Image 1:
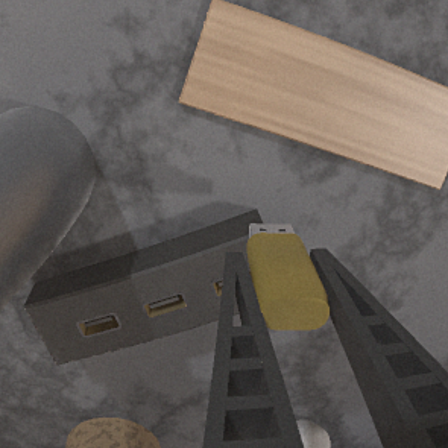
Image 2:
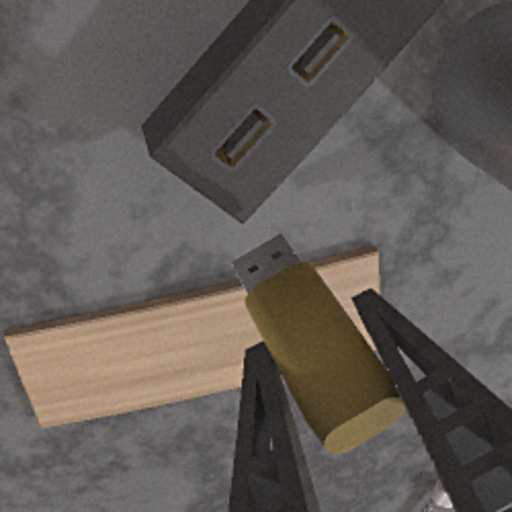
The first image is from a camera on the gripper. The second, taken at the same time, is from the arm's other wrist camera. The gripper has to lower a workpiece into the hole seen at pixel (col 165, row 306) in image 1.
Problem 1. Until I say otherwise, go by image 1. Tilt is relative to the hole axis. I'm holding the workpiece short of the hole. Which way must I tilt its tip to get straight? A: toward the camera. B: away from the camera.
A
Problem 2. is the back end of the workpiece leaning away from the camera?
no
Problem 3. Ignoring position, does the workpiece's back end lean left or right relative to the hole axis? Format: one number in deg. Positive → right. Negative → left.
-3
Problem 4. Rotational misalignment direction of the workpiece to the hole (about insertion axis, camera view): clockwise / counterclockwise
clockwise
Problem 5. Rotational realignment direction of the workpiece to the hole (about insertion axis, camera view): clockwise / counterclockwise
counterclockwise
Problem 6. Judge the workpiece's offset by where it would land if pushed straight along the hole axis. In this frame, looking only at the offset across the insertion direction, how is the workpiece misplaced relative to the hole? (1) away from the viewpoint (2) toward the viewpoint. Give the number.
2
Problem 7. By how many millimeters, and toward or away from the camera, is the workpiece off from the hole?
24 mm toward the camera.
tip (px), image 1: (269, 230)
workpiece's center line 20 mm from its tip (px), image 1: (278, 257)
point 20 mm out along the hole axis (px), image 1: (163, 341)
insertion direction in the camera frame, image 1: [0.04, -0.19, 0.98]
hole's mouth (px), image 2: (320, 51)
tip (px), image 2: (259, 254)
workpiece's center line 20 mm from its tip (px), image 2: (295, 312)
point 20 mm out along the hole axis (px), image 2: (359, 83)
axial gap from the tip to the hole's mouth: 8 mm
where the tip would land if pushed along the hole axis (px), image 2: (250, 236)
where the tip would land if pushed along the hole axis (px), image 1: (265, 221)
